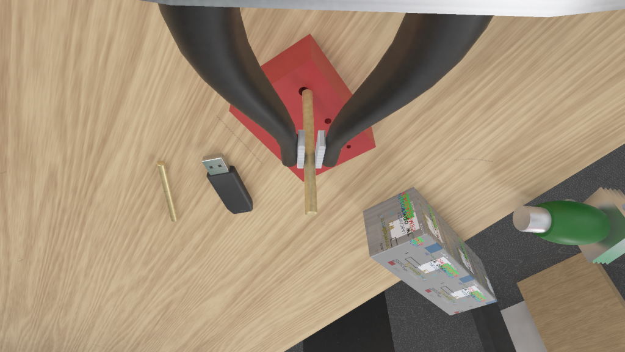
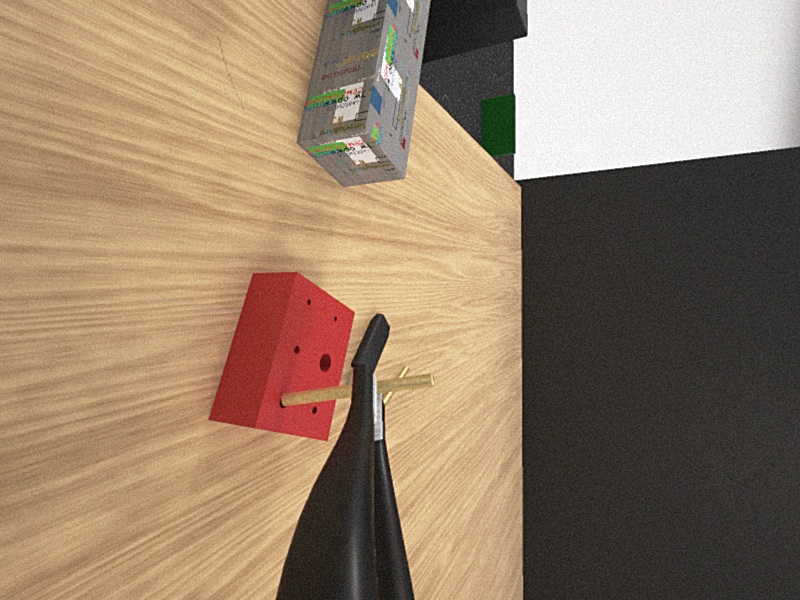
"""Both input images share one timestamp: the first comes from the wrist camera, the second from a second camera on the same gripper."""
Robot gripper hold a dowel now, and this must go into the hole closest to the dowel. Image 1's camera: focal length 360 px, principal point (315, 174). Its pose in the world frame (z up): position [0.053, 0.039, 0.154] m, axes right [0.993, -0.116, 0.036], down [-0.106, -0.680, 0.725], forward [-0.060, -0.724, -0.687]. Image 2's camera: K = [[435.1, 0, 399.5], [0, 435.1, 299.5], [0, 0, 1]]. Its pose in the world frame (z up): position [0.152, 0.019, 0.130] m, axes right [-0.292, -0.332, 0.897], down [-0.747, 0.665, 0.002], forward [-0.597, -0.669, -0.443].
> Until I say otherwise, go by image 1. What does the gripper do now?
Swing the dowel's back end 17° nearer to the camera, pivoting on its tip. Shift the dowel 1.4 mm to the left. Then push it straight in.
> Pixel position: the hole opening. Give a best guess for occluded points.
(304, 91)
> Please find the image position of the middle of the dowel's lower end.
(307, 91)
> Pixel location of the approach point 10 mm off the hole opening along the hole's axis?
(304, 105)
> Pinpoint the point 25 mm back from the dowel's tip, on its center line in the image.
(308, 142)
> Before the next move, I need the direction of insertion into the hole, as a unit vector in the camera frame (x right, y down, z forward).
[-0.04, -0.73, 0.69]
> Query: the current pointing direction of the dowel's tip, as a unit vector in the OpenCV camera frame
[-0.04, -0.90, 0.44]
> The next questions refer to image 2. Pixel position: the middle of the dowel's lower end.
(283, 400)
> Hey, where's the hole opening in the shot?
(283, 401)
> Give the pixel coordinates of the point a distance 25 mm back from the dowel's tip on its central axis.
(348, 391)
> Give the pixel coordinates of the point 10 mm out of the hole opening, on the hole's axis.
(306, 404)
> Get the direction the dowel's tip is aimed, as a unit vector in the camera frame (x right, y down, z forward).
[-0.96, 0.17, 0.21]
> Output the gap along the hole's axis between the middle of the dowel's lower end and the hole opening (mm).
0.7 mm
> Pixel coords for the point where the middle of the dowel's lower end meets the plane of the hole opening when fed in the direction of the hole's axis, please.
(282, 399)
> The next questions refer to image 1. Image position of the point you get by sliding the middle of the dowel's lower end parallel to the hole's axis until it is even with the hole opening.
(307, 91)
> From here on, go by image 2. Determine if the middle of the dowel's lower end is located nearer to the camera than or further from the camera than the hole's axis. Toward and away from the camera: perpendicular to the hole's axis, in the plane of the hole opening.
Nearer
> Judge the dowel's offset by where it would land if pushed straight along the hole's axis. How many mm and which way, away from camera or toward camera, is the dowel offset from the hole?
1.2 mm toward the camera.
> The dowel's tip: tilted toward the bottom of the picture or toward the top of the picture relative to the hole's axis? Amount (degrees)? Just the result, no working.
Down, 14°
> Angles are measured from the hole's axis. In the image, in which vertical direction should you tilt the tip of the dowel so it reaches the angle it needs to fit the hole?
Up
